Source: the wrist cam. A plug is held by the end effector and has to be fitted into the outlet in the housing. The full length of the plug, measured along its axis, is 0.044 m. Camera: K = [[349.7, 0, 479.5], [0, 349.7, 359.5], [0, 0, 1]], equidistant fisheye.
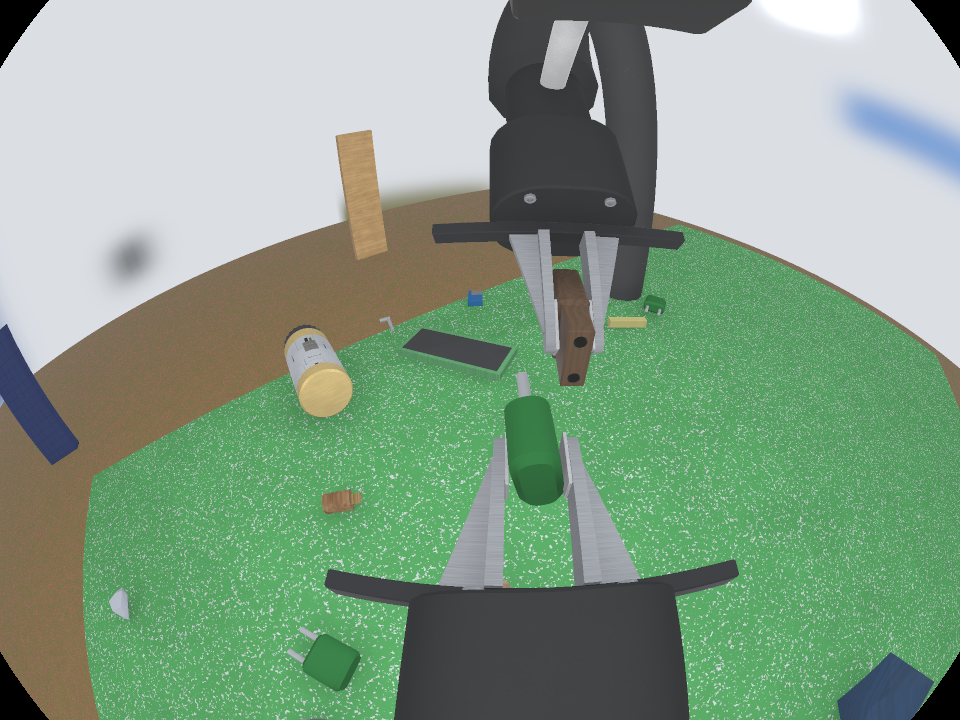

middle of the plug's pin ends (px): (525, 392)
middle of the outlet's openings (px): (577, 361)
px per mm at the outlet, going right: 2.5
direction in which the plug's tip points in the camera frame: [-0.01, -0.63, 0.78]
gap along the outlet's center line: 3.3 mm
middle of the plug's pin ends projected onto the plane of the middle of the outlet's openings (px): (525, 386)
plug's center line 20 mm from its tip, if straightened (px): (528, 432)

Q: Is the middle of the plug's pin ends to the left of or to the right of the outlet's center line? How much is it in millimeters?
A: 21.8 mm left

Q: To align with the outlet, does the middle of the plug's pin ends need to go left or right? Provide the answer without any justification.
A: right

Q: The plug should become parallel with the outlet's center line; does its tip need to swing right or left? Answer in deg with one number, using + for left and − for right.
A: -4

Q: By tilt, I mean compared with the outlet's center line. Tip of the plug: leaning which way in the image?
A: Left

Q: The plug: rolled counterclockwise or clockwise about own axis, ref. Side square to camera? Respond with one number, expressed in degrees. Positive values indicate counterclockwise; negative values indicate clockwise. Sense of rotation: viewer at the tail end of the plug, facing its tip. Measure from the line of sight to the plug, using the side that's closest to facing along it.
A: +3

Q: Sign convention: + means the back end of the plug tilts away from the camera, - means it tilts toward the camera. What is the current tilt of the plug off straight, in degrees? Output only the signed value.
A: -3

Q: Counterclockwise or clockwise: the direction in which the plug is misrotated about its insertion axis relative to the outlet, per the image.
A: counterclockwise

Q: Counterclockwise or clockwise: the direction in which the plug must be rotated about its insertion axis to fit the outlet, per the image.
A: clockwise

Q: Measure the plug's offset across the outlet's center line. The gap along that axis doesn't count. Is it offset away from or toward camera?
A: Away

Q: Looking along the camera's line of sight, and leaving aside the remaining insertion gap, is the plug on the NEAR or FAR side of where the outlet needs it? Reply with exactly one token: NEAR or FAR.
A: FAR

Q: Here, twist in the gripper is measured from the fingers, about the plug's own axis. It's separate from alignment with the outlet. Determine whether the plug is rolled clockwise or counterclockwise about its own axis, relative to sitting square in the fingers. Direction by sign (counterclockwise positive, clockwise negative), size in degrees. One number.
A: +12
